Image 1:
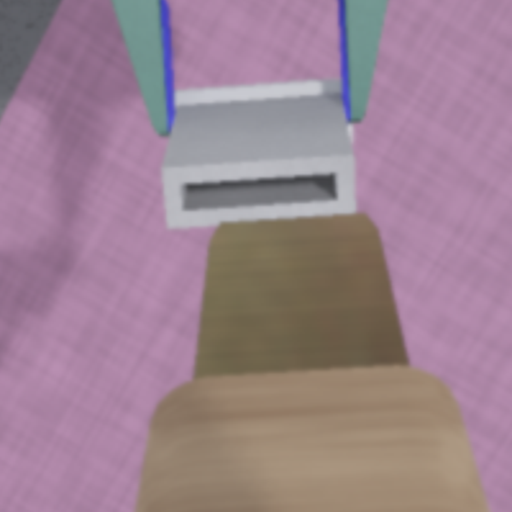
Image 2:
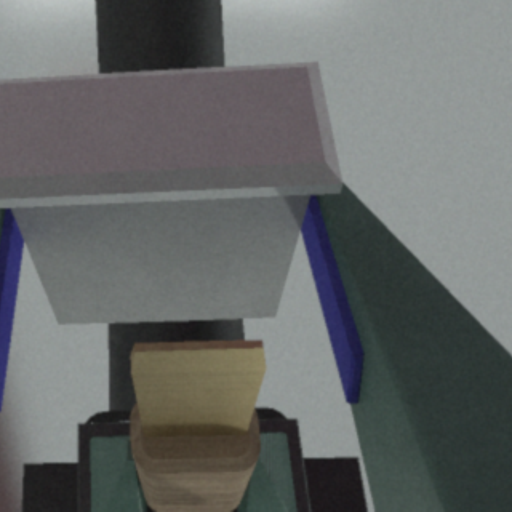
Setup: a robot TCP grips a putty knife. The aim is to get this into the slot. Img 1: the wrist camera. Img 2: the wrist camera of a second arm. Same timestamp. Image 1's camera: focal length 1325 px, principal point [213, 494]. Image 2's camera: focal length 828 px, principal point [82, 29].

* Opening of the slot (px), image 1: [259, 192]
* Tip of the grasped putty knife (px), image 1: [292, 221]
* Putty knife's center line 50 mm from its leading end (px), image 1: [303, 416]
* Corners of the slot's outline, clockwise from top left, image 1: [179, 183], [337, 172], [338, 200], [182, 211]
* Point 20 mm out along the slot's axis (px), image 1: [258, 244]
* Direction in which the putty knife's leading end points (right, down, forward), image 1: [0.04, -0.49, 0.87]
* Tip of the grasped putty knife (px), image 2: [198, 345]
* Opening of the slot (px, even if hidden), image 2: [163, 286]
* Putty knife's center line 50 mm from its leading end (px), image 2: [194, 424]
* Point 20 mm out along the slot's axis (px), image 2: [166, 337]
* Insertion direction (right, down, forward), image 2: [-0.10, -0.59, -0.80]
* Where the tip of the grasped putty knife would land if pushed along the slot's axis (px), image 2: [200, 300]
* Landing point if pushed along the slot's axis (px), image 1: [290, 176]

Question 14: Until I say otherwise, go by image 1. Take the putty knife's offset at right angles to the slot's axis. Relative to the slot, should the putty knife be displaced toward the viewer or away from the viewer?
Away from the viewer

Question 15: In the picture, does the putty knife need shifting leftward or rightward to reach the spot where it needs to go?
It needs shifting leftward.

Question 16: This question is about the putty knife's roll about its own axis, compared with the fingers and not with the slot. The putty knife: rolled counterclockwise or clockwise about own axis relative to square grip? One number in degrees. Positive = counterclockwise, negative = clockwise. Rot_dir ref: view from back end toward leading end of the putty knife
0

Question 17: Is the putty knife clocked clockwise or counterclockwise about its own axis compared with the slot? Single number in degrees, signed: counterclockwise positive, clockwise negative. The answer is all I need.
0
